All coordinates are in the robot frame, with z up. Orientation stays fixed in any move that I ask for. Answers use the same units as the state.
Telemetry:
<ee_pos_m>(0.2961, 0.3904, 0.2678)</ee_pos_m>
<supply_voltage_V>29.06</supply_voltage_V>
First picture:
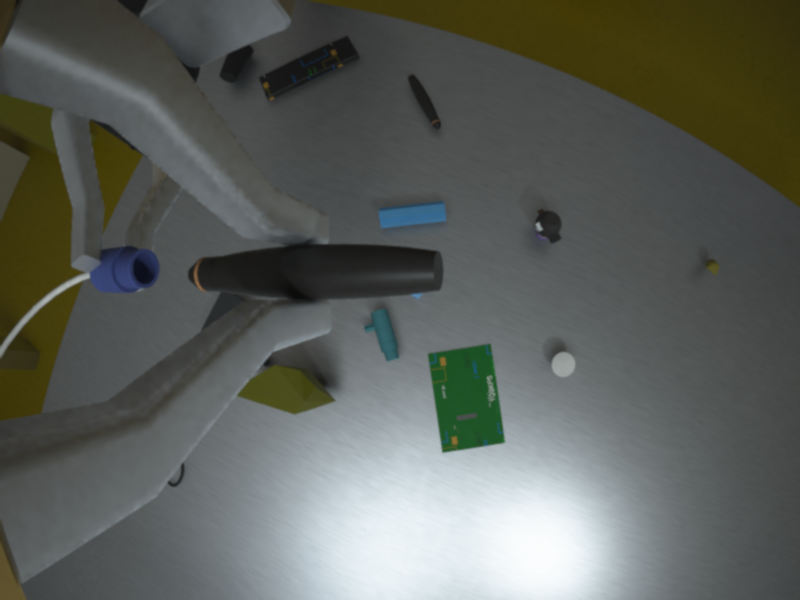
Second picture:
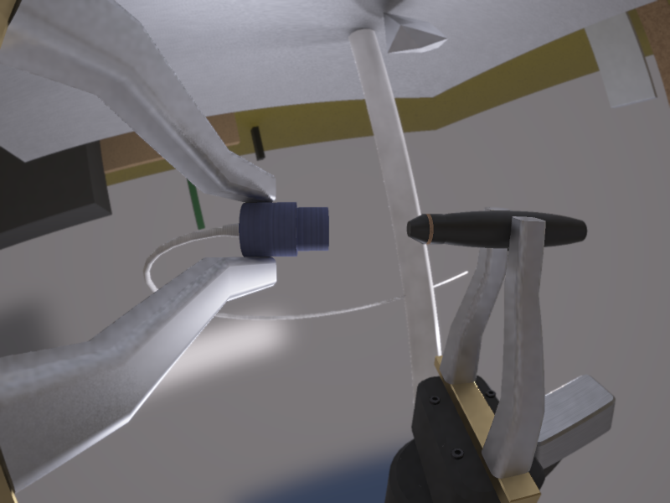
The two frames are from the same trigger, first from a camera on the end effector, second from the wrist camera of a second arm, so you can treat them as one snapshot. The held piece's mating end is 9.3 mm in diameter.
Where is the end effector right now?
(0.2961, 0.3904, 0.2678)

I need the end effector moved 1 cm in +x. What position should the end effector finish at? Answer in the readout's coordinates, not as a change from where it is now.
(0.3061, 0.3904, 0.2678)
